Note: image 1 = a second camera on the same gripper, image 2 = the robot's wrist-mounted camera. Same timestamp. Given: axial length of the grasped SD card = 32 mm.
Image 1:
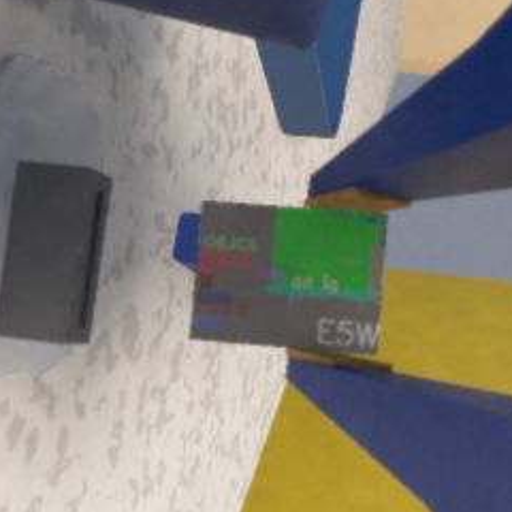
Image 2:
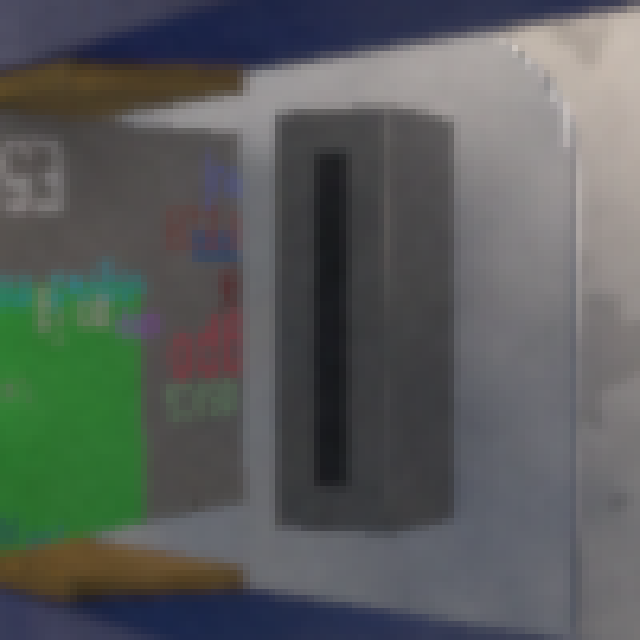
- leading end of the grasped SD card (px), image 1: (196, 269)
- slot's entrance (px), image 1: (91, 258)
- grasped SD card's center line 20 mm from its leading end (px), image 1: (311, 279)
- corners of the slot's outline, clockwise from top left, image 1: (97, 188), (103, 191), (85, 327), (77, 327)
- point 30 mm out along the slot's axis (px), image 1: (254, 276)
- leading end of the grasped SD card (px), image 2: (229, 317)
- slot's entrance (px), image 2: (331, 319)
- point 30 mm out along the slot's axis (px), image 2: (140, 317)
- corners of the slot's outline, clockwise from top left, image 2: (313, 151), (348, 150), (348, 489), (313, 487)
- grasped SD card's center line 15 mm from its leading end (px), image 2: (110, 325)
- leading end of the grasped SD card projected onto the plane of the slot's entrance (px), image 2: (348, 319)
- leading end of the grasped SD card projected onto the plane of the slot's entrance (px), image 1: (87, 257)
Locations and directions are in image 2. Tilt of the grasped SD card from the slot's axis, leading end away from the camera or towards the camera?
towards
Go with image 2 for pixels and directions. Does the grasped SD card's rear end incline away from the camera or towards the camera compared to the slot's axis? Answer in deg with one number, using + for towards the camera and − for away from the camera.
-3
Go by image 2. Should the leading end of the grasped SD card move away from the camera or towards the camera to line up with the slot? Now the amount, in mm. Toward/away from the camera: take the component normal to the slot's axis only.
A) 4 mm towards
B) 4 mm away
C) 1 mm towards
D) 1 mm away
D
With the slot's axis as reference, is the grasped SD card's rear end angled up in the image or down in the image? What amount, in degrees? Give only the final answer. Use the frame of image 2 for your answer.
2° down
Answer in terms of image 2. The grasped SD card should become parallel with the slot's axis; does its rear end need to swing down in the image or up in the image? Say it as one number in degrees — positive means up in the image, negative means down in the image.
2
